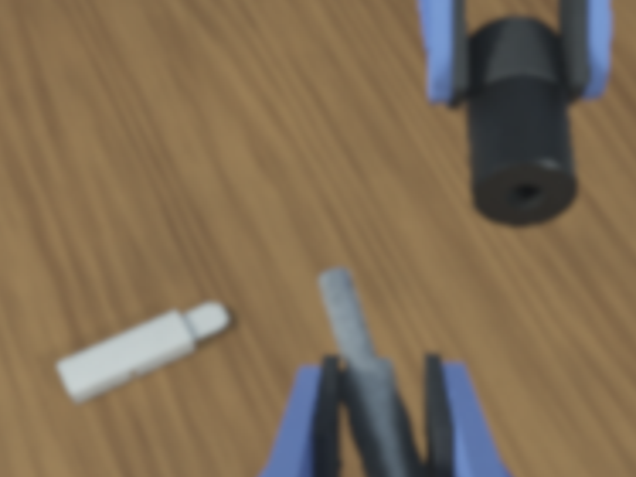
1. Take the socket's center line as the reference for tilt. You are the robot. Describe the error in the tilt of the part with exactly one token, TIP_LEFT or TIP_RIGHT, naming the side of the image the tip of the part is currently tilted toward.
TIP_LEFT
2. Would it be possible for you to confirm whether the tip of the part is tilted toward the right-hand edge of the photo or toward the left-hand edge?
It is tilted toward the left-hand edge.
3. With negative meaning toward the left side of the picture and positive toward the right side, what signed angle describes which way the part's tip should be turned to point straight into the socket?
+15°
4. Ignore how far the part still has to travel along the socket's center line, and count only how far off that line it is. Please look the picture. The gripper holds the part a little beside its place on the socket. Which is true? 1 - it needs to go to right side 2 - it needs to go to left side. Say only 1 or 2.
1
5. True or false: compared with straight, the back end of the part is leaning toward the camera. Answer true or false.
false
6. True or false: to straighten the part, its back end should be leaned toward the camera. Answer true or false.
true
